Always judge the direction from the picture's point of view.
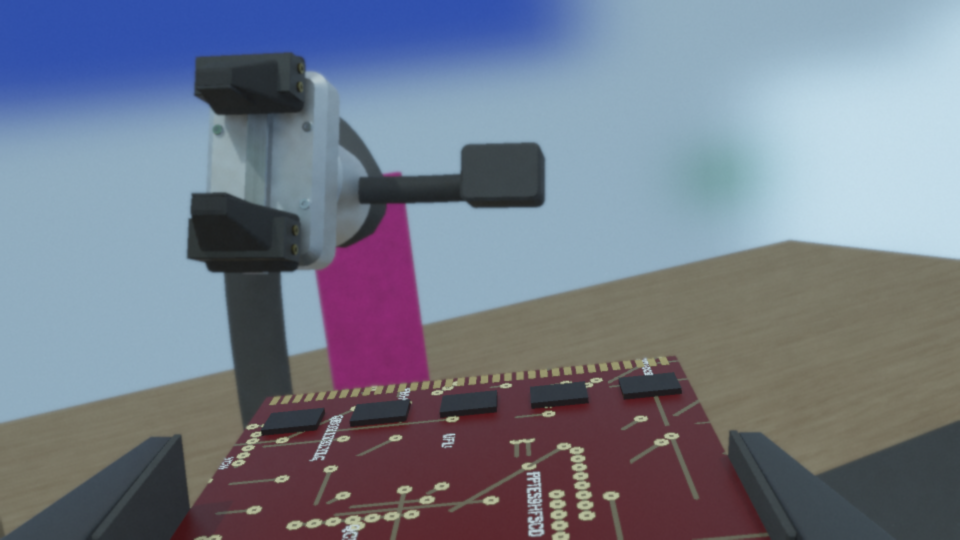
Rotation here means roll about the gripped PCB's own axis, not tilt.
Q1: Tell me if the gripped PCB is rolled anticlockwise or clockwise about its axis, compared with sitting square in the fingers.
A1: Anticlockwise

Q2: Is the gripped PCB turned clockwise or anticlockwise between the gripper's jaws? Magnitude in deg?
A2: 6 degrees anticlockwise
